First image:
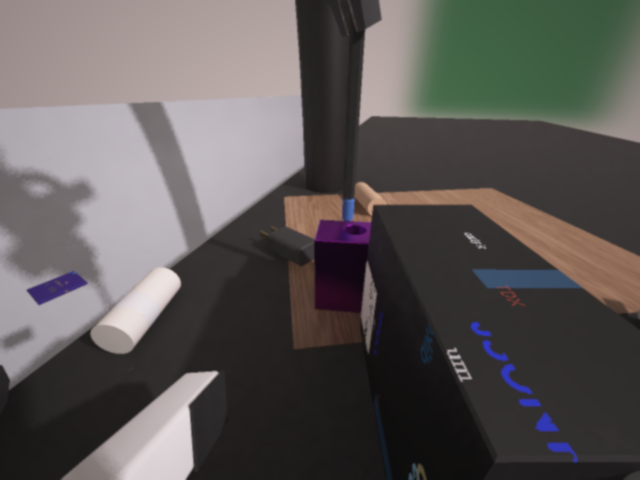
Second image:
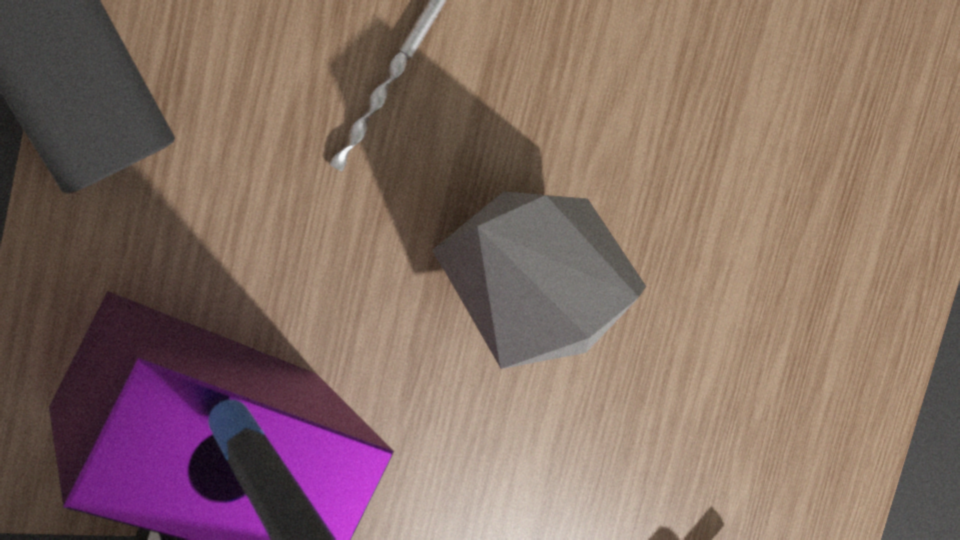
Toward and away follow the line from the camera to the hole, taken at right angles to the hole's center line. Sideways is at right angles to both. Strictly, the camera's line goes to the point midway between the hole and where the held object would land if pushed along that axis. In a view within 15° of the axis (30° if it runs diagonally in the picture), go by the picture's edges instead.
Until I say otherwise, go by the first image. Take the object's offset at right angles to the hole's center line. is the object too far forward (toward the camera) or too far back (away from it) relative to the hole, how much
too far back, 9.2 mm
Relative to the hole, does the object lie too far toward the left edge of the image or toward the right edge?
It lies too far toward the left edge.
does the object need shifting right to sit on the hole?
yes
